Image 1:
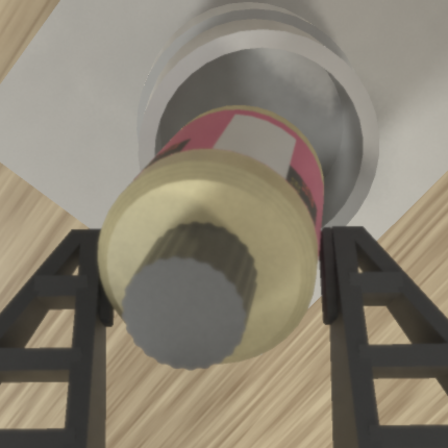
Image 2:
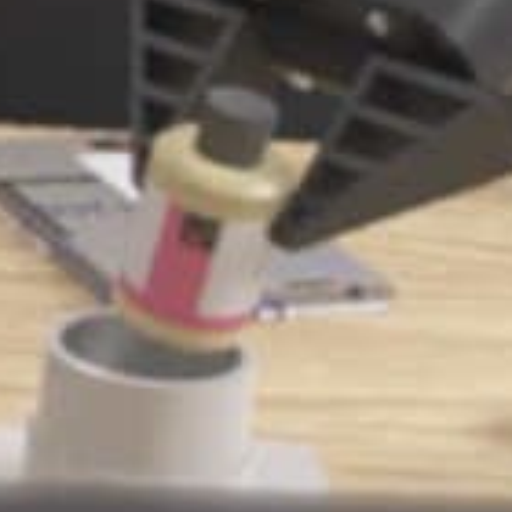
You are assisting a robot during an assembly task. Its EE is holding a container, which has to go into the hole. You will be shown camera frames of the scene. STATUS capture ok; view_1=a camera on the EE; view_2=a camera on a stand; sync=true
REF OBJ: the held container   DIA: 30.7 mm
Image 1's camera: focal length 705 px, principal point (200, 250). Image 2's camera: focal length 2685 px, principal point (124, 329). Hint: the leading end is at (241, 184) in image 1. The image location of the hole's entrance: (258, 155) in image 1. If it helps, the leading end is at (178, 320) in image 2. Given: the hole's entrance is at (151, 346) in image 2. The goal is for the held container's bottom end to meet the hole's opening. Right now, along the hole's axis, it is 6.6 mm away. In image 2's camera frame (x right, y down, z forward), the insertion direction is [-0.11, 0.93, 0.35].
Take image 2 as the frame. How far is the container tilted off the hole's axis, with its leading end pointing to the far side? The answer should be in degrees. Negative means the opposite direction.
7
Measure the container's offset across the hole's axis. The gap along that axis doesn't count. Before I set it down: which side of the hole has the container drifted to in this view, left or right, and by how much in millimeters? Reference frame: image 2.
Right, 5 millimeters
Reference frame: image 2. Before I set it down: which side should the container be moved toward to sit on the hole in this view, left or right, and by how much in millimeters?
Left, 5 millimeters
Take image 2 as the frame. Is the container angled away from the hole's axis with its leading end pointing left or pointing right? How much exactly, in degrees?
Left, 8 deg
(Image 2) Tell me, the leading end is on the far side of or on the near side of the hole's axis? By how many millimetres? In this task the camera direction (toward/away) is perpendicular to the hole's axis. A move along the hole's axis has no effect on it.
Far side, 1 mm
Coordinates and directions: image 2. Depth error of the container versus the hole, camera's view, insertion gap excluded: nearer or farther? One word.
farther
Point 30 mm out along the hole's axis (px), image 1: (273, 206)
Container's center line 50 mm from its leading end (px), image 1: (187, 304)
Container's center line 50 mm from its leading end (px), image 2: (238, 115)
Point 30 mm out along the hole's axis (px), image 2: (167, 216)
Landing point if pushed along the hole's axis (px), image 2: (175, 348)
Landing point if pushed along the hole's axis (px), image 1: (239, 174)
